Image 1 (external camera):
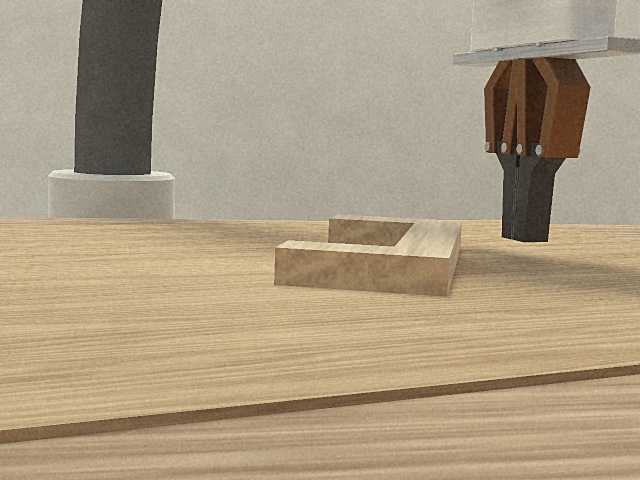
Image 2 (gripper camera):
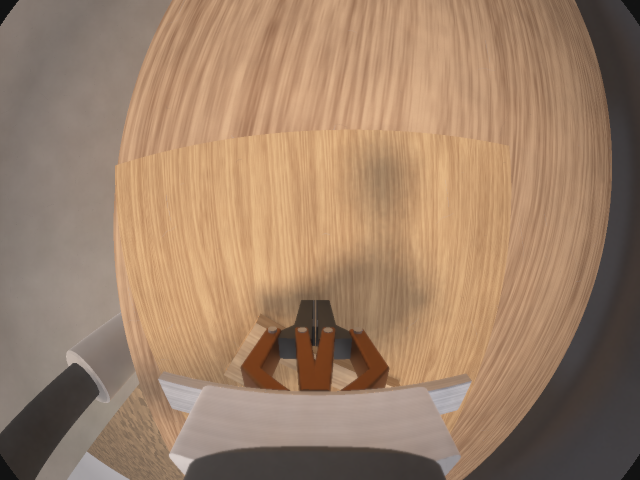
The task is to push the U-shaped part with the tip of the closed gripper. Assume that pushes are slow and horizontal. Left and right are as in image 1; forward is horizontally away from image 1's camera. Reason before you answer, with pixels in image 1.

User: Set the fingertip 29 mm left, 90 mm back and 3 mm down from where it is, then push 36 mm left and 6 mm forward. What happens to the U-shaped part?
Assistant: Center of mass: (401, 249)
Path: (499, 274) to (402, 269)
Looking along the push, its line passes 56 mm left of the center of mass.
Pushing on the left turns it clockwise.
Answer: It slides, and turns clockwise by about 15° (seen from above).
